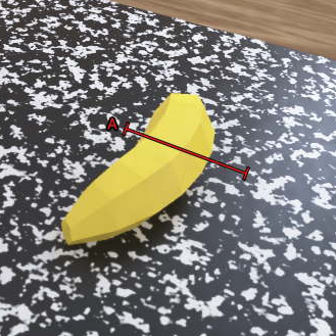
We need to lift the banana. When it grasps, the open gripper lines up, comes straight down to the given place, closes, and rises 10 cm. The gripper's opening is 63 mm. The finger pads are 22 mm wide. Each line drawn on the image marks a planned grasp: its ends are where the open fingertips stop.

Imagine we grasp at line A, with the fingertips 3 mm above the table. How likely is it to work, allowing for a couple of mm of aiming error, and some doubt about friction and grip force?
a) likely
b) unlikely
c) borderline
a
